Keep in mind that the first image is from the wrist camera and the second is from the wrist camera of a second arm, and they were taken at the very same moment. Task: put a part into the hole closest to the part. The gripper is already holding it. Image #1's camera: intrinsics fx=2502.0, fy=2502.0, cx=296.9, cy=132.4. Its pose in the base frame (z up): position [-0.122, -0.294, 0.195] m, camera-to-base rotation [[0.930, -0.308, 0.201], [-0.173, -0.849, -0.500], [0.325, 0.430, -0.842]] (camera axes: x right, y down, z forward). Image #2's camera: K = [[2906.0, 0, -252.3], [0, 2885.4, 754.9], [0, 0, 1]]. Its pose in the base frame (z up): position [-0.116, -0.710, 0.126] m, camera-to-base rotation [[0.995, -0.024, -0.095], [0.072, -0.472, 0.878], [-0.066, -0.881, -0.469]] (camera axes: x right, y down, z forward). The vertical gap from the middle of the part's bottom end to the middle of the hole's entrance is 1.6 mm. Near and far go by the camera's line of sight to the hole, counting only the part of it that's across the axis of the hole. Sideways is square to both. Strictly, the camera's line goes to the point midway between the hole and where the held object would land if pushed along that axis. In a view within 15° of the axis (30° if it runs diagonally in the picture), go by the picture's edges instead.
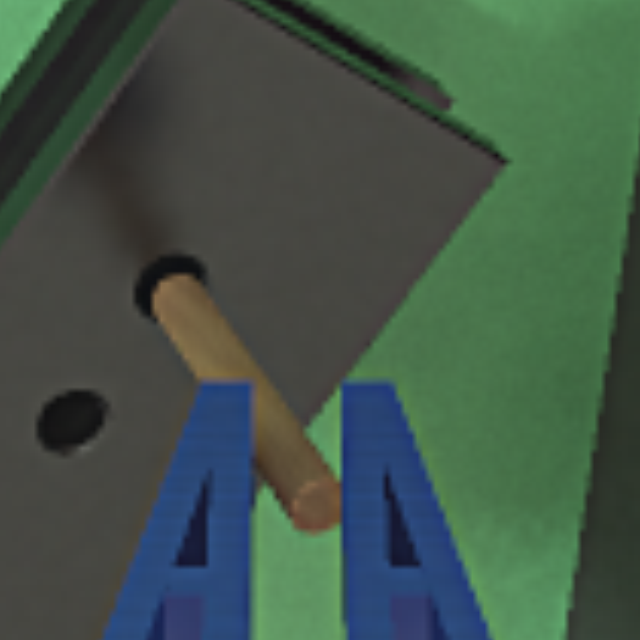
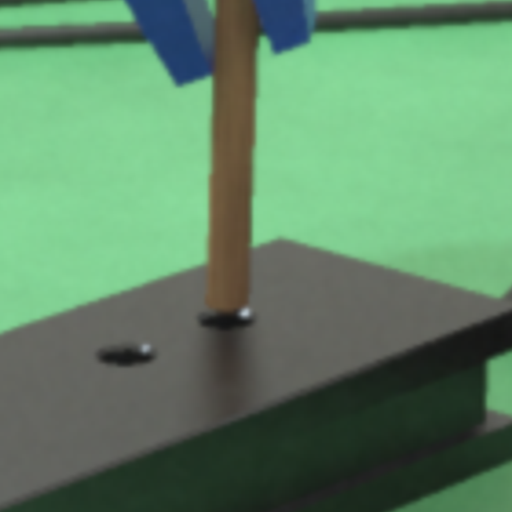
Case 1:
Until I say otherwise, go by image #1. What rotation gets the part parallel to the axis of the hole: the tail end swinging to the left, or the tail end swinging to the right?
left

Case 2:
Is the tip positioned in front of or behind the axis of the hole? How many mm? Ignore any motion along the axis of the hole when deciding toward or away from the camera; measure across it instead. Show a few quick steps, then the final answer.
Image #1: tip at (177, 298), hole at (172, 288)
Image #2: tip at (227, 305), hole at (227, 319)
Let g be the gap along the axis, d the offset away from image #1's camera, and s the offset to the right in image #1
s ≈ 0.0 mm
In image #1 it looks 1.0 mm out along the axis: 0.56 g + 0.83 d = 1.0
In image #2 it looks 1.4 mm out along the axis: 0.94 g - 0.32 d + 0.11 s = 1.4
Solving: g = 1.5 mm, d = 0.2 mm
Final answer: behind, 0.2 mm
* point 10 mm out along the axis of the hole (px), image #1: (206, 347)
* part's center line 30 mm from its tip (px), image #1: (297, 473)
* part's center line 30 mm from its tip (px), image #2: (236, 23)
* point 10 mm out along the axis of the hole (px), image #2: (228, 229)
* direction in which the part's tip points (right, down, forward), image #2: [0.04, 0.90, 0.42]
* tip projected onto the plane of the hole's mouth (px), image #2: (227, 319)
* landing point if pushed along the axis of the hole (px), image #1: (172, 289)

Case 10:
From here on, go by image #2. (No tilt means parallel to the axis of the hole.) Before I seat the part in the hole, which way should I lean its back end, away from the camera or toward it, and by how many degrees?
Toward the camera, by 3 degrees.

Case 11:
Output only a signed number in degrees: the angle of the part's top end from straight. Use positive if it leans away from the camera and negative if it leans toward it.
3

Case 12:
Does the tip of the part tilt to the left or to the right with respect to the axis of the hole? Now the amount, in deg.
left, 1 deg
